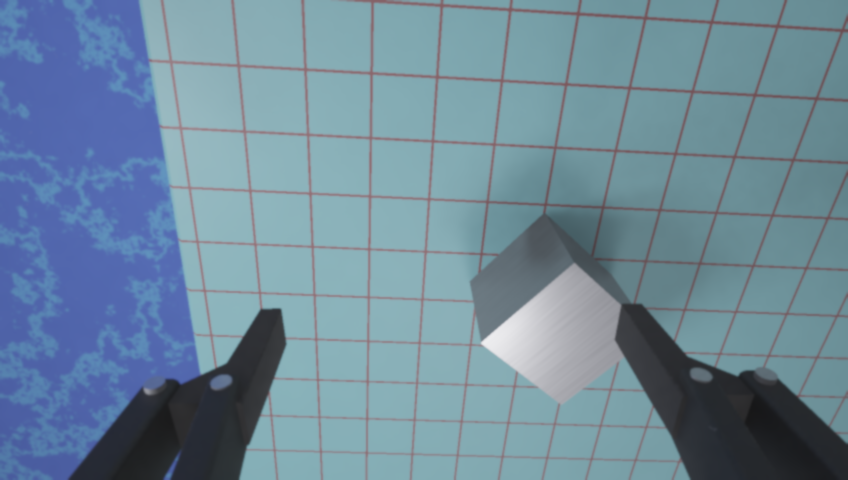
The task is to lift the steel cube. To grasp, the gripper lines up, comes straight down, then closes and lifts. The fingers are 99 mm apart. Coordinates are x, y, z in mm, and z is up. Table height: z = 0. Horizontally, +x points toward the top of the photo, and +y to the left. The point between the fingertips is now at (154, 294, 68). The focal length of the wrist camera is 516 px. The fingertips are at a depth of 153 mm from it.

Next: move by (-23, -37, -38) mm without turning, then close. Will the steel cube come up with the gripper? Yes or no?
Yes
